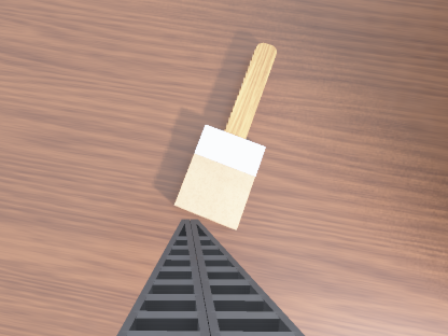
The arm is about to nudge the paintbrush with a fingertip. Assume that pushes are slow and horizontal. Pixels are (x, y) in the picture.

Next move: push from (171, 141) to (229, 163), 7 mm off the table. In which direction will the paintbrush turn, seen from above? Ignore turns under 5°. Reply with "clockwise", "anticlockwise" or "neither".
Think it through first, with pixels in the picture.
In the picture, it goes mostly right.
The center of mass is at (230, 145).
The push's line passes below the center of mass.
Pushing right, below the center of mass, turns it counterclockwise.
Answer: anticlockwise
